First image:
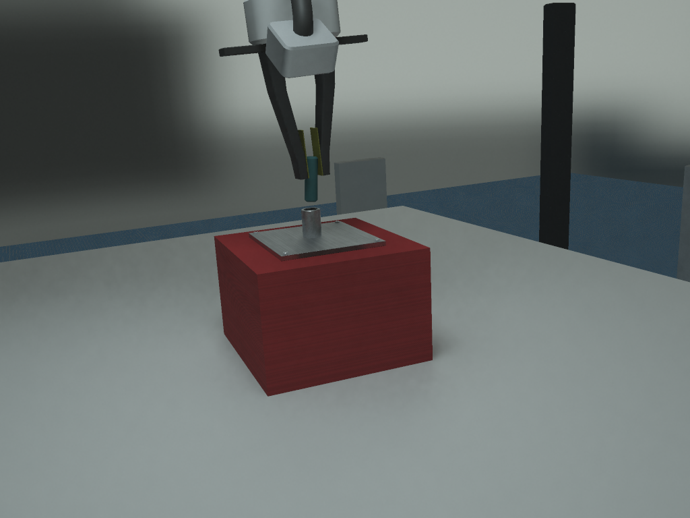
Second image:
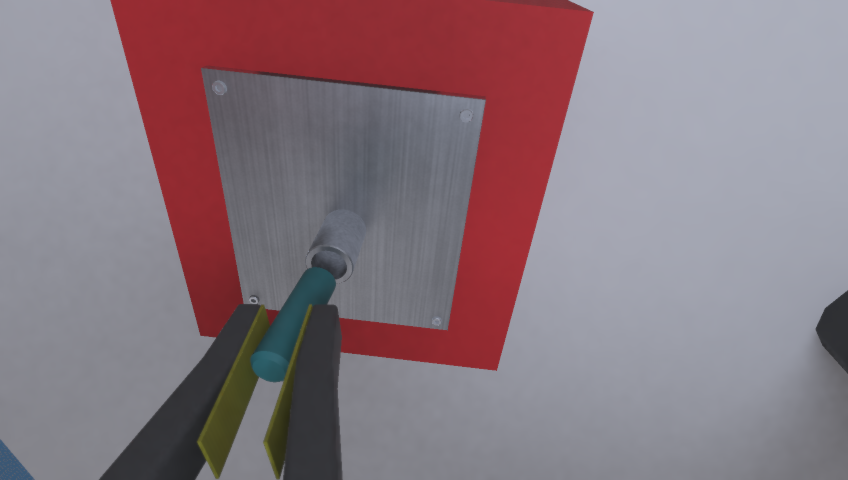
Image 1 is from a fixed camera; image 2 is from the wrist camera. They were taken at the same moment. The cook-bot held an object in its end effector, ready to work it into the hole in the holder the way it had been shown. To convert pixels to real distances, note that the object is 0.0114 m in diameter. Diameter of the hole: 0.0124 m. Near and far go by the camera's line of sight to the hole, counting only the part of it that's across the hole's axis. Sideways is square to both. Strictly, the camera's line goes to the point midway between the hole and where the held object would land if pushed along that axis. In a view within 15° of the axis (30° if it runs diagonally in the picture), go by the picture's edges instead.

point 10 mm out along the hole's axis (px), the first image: (309, 197)
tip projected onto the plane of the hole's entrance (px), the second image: (325, 266)
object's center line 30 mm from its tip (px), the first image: (311, 167)
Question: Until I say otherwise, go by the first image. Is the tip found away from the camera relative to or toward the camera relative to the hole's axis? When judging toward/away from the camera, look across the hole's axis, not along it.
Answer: away
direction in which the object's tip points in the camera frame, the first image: [-0.02, 0.97, 0.23]
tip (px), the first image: (311, 201)
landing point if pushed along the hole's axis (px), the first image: (311, 208)
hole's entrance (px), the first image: (310, 209)
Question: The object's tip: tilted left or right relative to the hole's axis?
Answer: left
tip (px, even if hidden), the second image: (320, 278)
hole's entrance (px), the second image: (329, 265)
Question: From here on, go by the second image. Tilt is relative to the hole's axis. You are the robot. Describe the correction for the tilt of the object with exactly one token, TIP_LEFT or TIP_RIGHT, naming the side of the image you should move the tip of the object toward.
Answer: TIP_LEFT
